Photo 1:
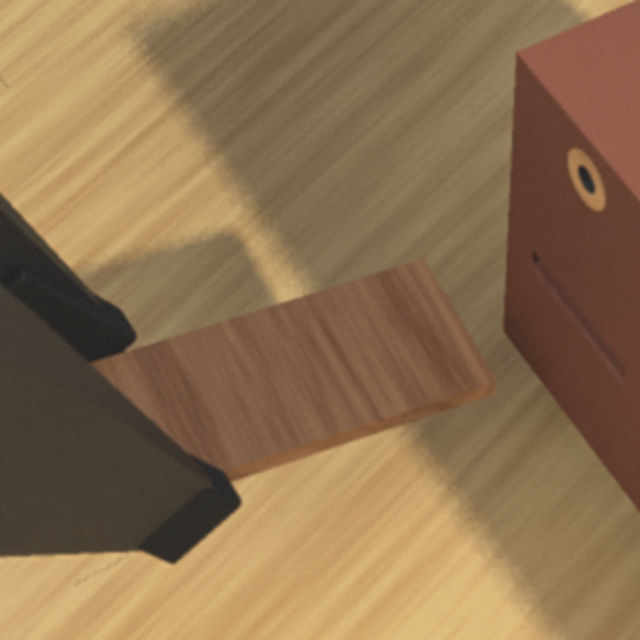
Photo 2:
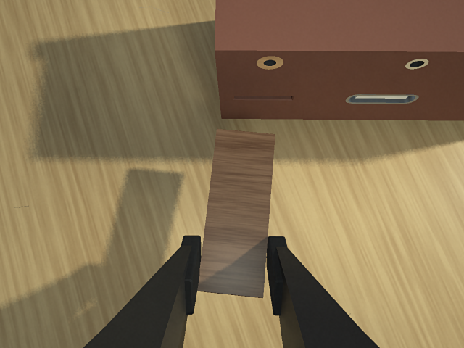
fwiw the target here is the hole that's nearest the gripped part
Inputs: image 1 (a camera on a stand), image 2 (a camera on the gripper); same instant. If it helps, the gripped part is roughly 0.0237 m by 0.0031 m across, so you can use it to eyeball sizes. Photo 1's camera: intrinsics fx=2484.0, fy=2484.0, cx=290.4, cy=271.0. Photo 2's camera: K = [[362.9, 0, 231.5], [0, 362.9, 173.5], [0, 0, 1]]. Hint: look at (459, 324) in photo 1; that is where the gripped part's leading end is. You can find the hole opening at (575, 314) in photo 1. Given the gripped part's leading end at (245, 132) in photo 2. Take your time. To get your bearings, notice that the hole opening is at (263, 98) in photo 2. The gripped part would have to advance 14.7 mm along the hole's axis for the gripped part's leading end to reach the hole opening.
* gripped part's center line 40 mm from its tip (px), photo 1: (194, 410)
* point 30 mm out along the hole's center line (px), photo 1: (389, 402)
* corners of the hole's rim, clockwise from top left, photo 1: (530, 249), (623, 367), (621, 381), (529, 263)
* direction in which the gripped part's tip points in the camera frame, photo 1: [0.92, -0.29, 0.28]
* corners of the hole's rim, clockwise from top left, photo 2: (233, 96), (292, 96), (291, 100), (233, 99)
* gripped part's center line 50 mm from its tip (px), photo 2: (233, 258)
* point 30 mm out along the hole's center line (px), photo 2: (263, 169)
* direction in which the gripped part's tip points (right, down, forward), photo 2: [0.10, -0.96, 0.27]
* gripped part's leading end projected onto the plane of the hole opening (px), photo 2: (246, 98)
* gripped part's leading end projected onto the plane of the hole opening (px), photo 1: (548, 283)

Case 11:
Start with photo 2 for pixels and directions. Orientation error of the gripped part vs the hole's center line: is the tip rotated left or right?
right

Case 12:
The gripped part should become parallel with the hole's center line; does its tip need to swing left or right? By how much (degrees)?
left, 5 deg

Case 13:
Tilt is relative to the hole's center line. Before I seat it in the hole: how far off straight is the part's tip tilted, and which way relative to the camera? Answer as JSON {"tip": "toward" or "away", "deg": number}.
{"tip": "away", "deg": 5}

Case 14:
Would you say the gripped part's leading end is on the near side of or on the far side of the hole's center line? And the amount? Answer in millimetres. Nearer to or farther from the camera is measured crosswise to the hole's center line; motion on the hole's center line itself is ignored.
far side, 0.2 mm

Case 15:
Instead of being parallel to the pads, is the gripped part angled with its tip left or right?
right

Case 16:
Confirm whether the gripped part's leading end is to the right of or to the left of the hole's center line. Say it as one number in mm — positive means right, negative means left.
-7.0

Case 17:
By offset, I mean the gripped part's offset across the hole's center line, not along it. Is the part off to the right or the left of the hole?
It's off to the left.

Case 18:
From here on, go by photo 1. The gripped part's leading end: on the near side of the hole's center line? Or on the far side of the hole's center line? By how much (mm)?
far side, 4.2 mm

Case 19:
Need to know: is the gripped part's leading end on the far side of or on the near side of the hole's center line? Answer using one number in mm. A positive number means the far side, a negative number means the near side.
4.2
